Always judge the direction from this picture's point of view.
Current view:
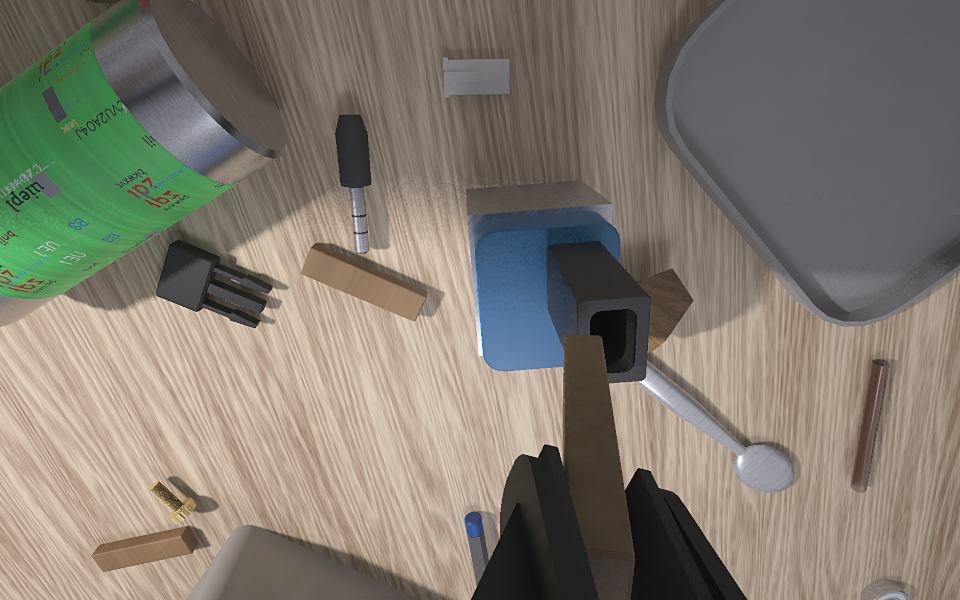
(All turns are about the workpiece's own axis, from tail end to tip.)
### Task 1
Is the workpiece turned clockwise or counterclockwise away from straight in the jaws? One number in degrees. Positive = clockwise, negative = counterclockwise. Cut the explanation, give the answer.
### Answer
-21
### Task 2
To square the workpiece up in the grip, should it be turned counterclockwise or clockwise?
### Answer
clockwise
